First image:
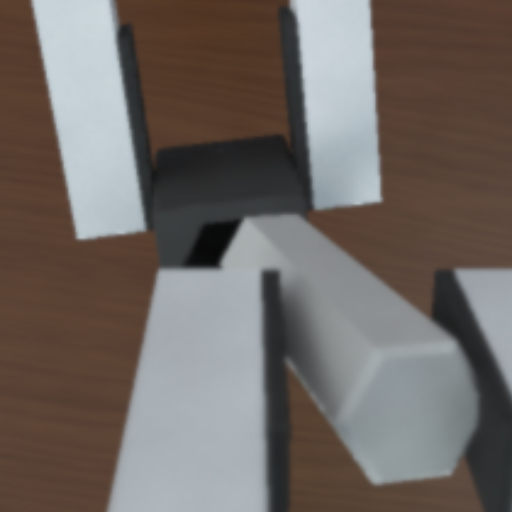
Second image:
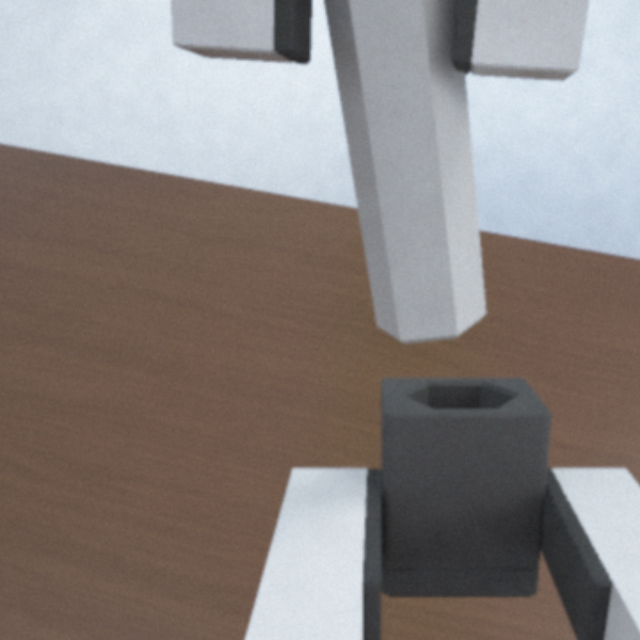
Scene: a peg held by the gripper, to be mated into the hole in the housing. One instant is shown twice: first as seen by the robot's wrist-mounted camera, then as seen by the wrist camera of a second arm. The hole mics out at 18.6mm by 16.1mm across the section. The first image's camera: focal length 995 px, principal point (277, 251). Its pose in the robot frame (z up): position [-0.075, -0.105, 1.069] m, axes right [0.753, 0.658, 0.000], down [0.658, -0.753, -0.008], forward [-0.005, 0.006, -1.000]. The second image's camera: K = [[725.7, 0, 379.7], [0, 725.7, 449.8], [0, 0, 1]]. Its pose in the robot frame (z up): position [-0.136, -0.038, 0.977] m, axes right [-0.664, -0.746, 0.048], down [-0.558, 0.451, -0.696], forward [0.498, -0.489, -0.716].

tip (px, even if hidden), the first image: (270, 258)
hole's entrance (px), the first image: (236, 264)
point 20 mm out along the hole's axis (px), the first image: (244, 321)
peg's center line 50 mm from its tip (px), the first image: (371, 367)
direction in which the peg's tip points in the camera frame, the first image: [-0.23, -0.23, 0.94]
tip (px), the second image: (431, 325)
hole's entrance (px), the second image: (459, 393)
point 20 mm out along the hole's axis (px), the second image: (464, 269)
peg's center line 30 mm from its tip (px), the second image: (404, 110)
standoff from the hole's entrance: 12 mm
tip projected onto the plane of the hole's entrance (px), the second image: (429, 404)
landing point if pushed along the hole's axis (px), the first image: (263, 227)
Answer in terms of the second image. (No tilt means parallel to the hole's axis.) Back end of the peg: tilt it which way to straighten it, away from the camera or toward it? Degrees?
Away from the camera, 11.3°
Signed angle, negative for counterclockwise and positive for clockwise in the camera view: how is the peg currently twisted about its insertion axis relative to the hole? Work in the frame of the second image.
6.6°
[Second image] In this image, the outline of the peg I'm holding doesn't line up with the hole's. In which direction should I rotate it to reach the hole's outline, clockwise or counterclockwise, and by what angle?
Counterclockwise, 6.6°.
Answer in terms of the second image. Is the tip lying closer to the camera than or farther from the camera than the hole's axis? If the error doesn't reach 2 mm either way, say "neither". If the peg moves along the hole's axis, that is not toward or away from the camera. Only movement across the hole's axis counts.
closer
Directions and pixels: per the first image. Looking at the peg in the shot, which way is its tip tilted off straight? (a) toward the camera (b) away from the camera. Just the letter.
b
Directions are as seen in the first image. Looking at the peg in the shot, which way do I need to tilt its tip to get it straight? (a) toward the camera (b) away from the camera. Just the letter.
a
